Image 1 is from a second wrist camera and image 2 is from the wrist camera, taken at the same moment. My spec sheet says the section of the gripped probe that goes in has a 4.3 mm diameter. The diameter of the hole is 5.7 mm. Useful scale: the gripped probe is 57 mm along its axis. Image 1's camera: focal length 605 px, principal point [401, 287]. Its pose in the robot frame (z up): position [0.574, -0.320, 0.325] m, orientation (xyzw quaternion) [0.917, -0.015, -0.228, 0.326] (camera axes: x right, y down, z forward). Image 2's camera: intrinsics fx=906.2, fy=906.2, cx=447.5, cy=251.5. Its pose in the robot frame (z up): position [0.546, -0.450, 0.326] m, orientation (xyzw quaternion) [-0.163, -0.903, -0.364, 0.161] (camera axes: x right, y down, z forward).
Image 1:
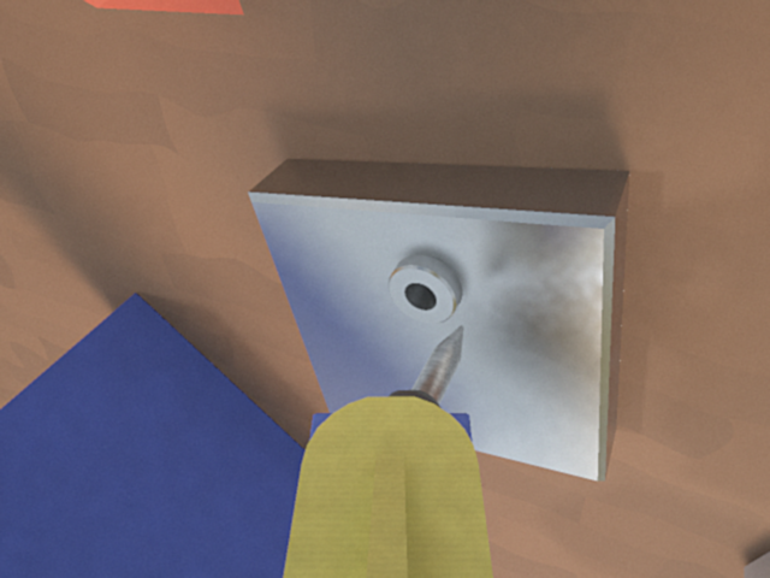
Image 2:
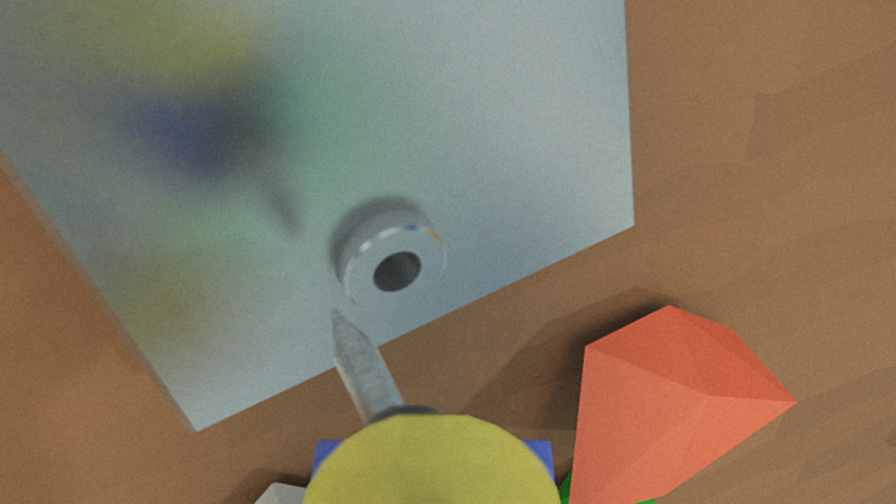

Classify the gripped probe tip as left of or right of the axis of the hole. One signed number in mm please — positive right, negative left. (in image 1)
8

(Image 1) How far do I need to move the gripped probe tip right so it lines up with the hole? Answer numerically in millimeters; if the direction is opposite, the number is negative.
-8

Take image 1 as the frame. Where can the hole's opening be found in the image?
[420, 296]

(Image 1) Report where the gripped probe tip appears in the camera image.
[462, 326]

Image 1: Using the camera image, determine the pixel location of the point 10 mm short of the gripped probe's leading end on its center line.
[438, 372]

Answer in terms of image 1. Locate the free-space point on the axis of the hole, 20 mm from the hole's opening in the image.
[364, 385]

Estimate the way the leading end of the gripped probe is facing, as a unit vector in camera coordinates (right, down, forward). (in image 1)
[0.41, -0.61, 0.68]

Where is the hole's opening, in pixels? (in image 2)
[397, 271]

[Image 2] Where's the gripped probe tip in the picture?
[333, 310]

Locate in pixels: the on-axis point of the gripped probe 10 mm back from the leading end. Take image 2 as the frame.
[367, 379]

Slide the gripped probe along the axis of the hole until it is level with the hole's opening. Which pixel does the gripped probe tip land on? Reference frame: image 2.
[323, 290]

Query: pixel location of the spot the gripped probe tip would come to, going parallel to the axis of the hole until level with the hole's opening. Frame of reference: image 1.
[469, 313]
